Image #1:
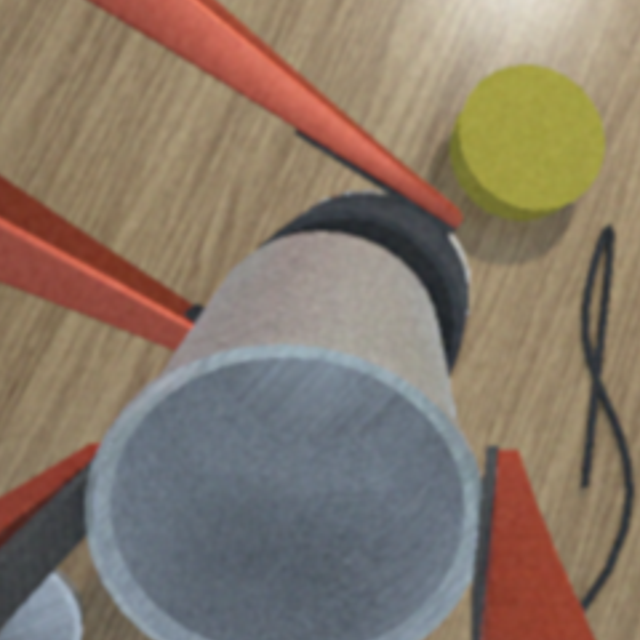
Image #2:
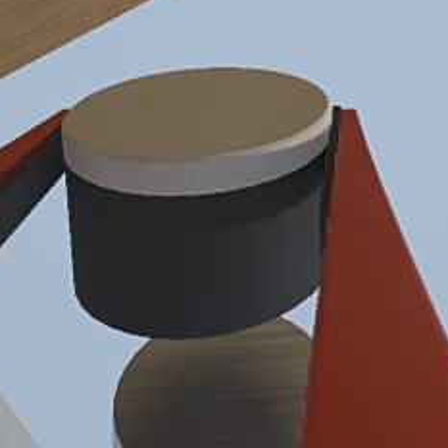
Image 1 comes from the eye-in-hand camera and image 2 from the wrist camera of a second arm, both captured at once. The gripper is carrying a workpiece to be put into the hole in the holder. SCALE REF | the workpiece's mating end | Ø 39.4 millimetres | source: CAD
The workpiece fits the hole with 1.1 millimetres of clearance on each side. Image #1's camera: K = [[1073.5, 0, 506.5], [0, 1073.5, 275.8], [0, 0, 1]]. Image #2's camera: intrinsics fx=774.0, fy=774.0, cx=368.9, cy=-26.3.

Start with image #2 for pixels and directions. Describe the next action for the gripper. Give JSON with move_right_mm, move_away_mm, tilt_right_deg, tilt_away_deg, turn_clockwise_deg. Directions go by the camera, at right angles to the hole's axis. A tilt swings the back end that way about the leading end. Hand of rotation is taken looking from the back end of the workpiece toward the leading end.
{"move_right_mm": -2.3, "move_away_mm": 2.3, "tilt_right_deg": 2, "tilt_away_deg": -10, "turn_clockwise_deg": 0}
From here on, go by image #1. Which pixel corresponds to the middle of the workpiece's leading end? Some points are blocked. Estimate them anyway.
x=324, y=340
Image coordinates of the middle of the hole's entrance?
x=348, y=323
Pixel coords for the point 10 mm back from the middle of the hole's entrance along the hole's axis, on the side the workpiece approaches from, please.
x=339, y=336
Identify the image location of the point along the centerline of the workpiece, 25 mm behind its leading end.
x=311, y=408
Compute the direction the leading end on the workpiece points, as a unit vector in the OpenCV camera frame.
[-0.08, -0.35, 0.93]
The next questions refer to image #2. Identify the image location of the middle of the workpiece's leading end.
x=225, y=388
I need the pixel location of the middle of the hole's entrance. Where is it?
x=207, y=260
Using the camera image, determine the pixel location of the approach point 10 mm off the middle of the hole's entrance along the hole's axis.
x=210, y=310
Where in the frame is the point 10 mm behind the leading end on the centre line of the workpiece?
x=225, y=428
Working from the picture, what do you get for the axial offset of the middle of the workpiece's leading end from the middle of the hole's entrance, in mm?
25
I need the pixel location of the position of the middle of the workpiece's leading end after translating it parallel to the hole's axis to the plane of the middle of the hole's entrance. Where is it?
x=220, y=266
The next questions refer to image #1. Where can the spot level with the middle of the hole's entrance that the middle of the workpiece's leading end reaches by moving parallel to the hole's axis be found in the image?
x=347, y=307
